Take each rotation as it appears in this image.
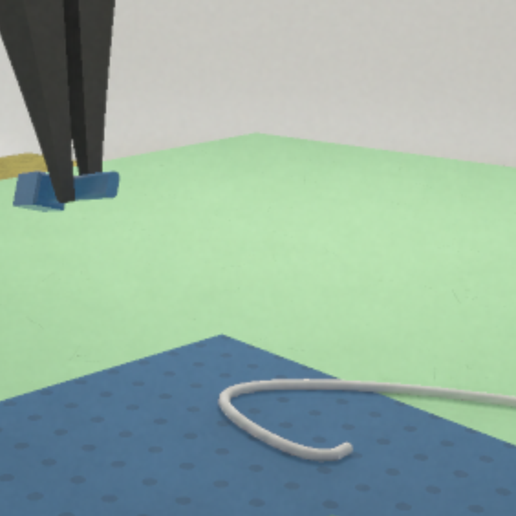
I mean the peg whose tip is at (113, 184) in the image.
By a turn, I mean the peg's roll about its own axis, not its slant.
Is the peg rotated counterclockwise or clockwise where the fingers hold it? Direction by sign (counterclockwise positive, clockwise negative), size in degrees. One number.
-19
